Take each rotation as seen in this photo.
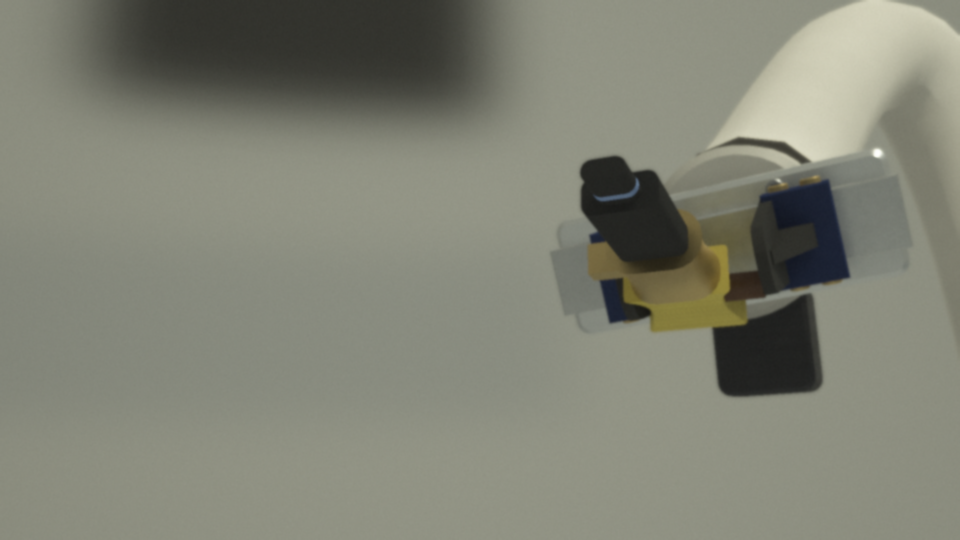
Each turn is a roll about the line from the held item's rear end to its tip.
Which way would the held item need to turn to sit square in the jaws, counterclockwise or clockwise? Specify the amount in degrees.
counterclockwise, 6 degrees
